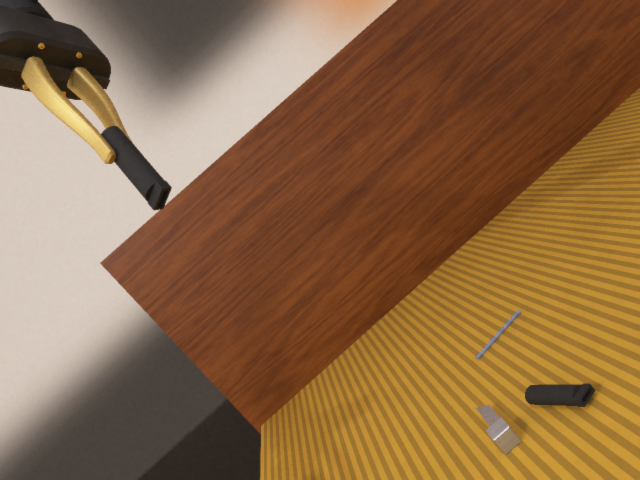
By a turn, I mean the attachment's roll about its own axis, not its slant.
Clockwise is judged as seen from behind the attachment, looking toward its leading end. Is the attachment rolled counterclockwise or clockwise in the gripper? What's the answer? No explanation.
clockwise
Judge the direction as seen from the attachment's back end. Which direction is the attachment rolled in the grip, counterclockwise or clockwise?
clockwise
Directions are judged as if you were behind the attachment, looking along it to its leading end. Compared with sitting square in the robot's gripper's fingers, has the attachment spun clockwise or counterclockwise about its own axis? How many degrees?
clockwise, 9°
